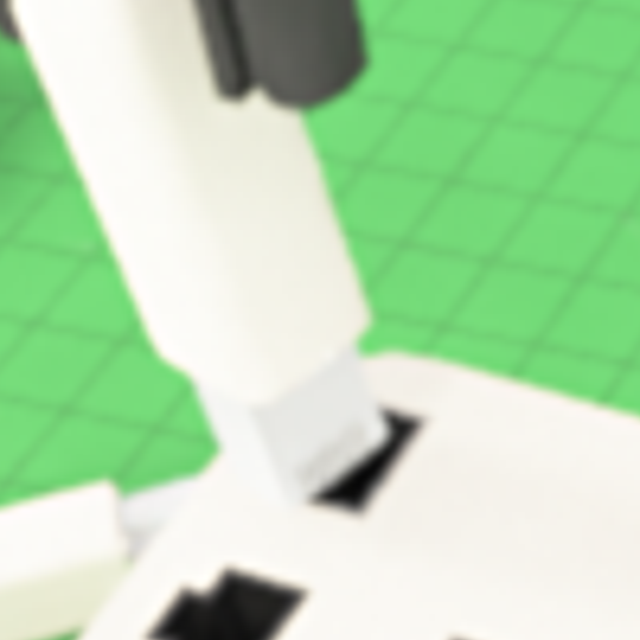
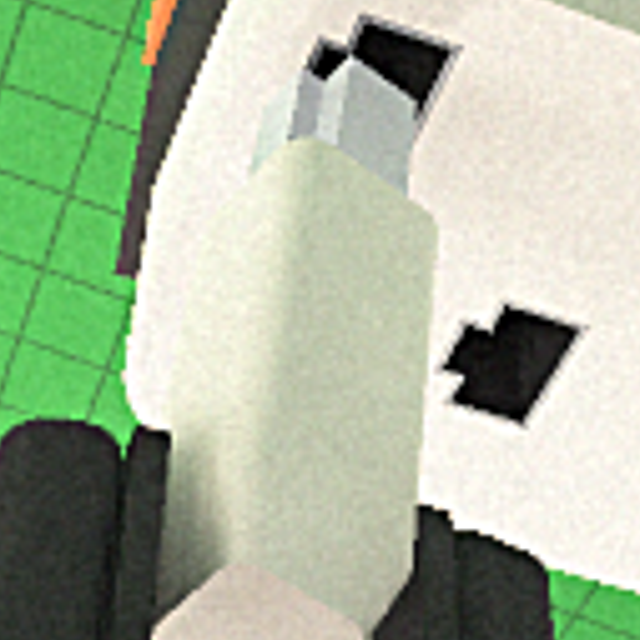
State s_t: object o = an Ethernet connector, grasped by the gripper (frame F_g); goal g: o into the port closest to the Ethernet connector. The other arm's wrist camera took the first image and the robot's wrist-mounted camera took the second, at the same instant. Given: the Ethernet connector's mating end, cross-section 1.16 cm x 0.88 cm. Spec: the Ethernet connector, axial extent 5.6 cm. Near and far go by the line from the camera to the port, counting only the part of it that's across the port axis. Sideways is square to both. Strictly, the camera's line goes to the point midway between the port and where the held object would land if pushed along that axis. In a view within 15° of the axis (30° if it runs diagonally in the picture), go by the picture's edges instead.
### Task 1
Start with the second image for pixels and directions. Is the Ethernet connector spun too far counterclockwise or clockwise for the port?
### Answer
Clockwise

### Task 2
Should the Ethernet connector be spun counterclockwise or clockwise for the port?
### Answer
Counterclockwise

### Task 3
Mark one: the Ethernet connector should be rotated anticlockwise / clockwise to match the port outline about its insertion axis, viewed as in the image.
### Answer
anticlockwise

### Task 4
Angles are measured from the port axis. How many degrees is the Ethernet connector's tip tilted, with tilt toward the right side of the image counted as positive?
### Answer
4°

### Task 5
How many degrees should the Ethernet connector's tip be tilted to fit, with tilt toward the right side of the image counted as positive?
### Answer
-4°

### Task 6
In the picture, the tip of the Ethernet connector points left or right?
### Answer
right

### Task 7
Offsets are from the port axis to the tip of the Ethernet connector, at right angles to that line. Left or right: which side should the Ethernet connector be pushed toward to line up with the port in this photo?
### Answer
right

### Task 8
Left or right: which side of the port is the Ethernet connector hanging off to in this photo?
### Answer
left

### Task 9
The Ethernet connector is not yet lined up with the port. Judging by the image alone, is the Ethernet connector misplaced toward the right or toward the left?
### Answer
Toward the left

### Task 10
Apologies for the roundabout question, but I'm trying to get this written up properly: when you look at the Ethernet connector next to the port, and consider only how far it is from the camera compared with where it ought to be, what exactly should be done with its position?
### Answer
Move it closer to the camera
